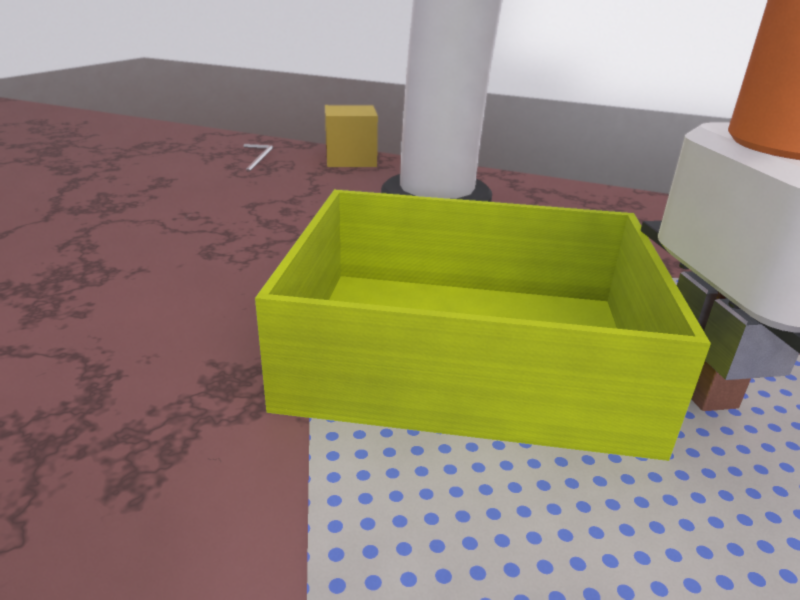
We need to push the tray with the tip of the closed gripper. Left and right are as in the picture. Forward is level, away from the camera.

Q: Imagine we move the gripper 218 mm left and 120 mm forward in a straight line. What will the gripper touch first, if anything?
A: The tray
